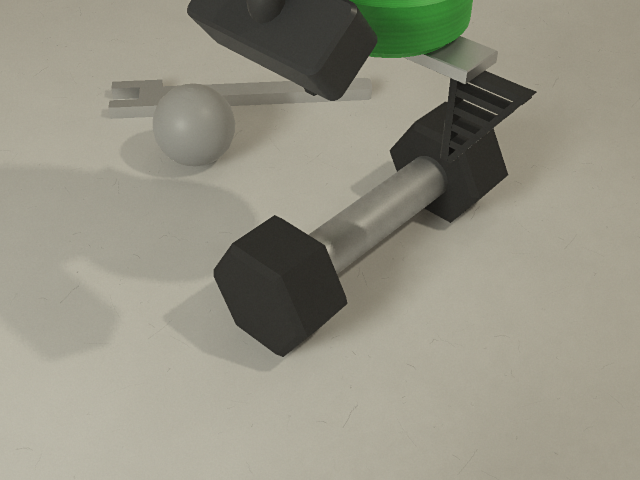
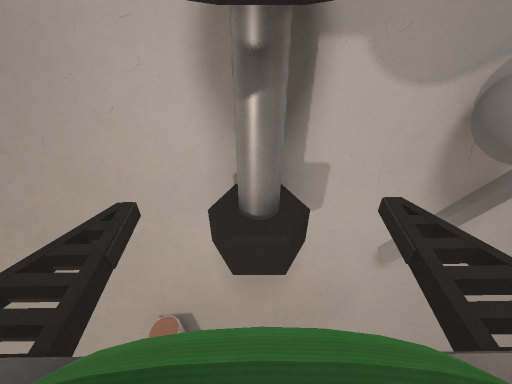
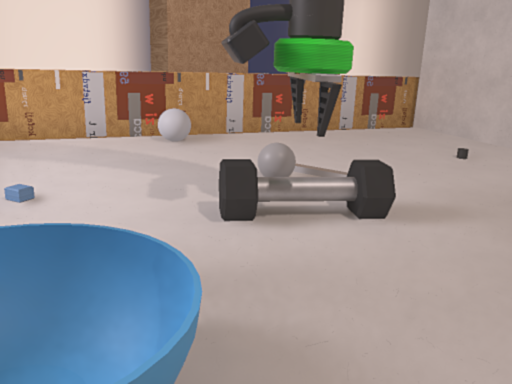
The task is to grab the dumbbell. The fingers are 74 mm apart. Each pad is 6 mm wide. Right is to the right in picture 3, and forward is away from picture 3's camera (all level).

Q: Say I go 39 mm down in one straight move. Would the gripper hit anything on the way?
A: No.
